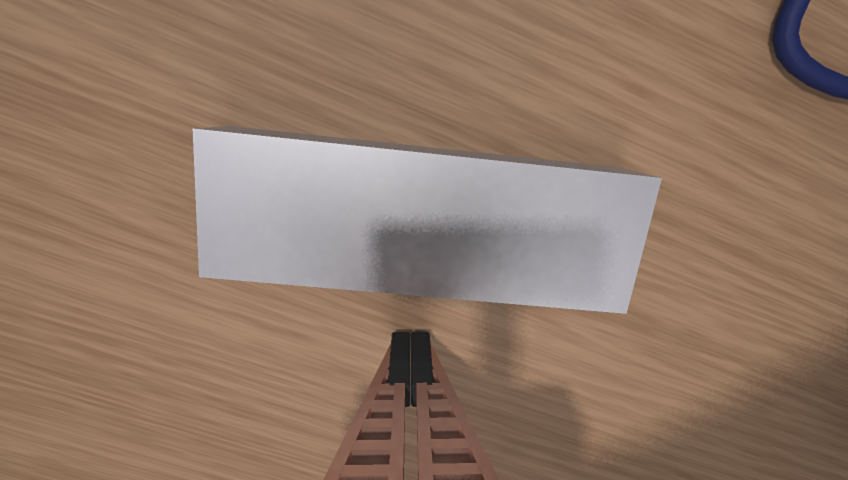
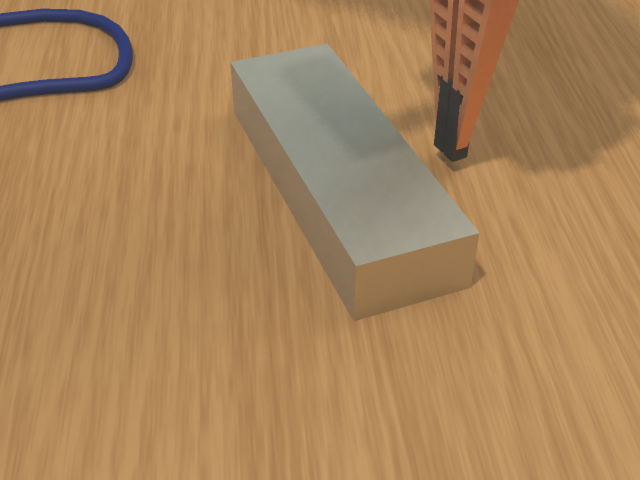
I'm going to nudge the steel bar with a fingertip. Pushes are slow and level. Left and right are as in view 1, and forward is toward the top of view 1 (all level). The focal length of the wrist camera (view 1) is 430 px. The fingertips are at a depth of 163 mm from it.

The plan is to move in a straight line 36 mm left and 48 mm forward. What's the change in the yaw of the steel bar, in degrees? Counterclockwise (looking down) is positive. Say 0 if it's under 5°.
-16

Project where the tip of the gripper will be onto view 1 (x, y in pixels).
(305, 219)
